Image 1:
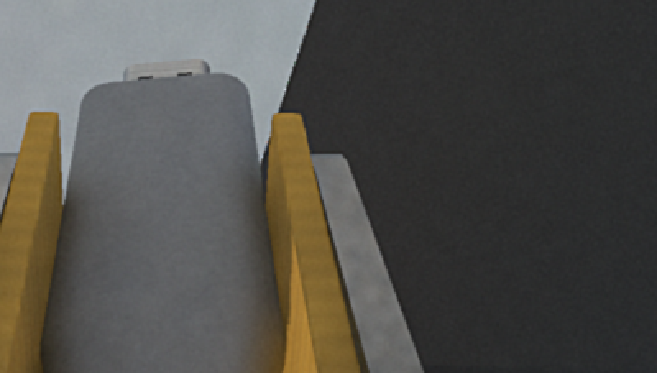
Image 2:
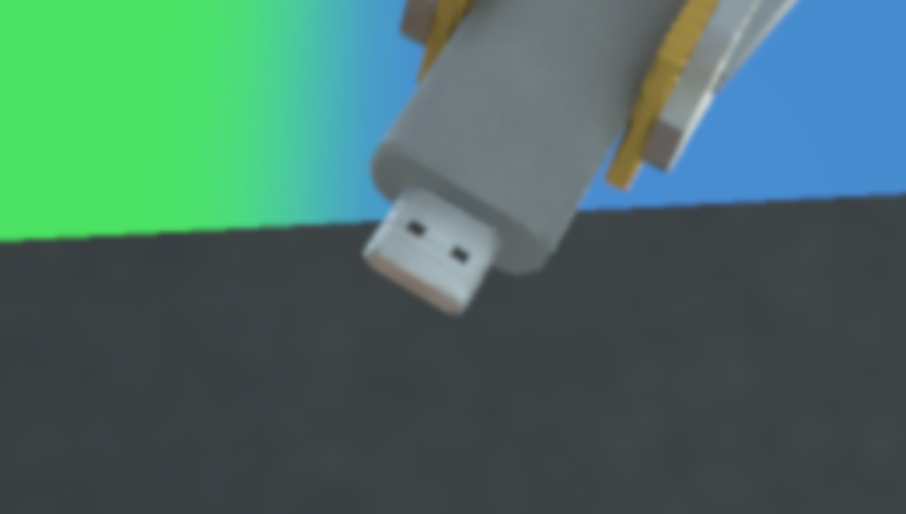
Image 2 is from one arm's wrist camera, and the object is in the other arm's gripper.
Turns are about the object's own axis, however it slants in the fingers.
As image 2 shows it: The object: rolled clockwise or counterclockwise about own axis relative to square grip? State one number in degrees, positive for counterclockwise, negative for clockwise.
-6
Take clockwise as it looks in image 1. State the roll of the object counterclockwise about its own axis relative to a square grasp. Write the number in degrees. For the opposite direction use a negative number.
+6
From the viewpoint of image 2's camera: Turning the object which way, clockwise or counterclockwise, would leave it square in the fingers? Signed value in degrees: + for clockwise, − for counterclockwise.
-6
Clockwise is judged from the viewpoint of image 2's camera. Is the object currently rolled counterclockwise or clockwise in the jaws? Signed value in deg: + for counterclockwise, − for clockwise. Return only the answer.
-6
